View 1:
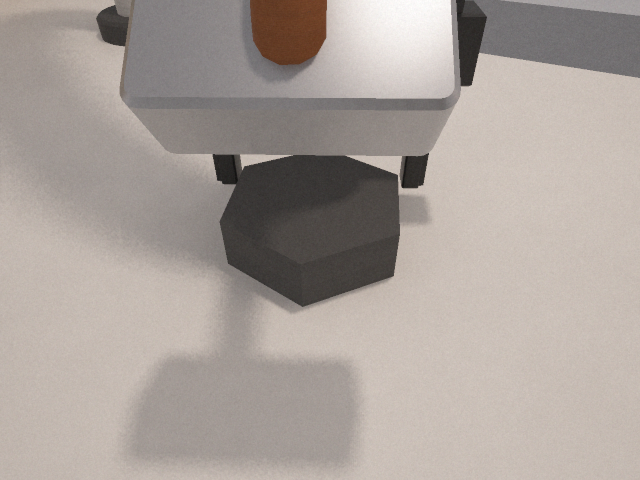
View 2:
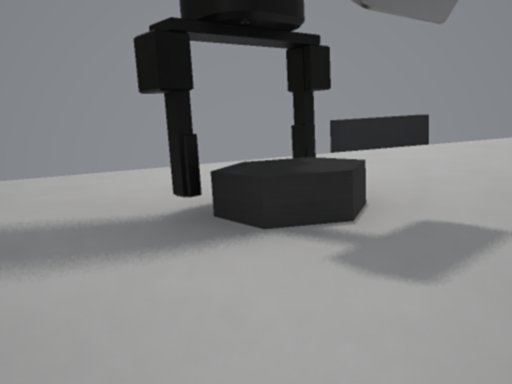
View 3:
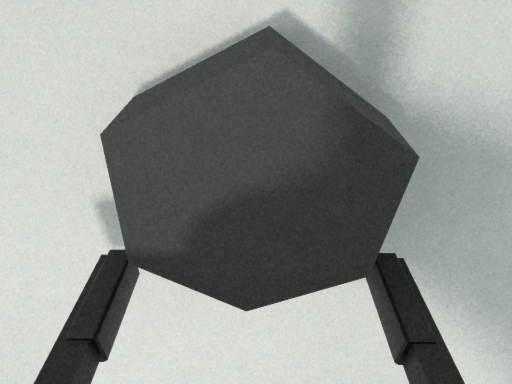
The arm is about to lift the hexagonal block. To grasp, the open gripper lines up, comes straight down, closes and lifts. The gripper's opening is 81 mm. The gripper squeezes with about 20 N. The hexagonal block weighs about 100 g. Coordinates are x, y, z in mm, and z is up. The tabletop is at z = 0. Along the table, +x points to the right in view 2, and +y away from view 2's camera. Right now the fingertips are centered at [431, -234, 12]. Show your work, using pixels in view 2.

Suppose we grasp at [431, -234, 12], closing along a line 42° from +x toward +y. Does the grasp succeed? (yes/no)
Open fingertips: [195, 194] and [299, 174]
Their height above the table: 12 mm
Way in: clear.
The fingers overlap it by 12 mm from their tips.
They meet a corner or a slope.
That's too steep for friction to hold.
Answer: no
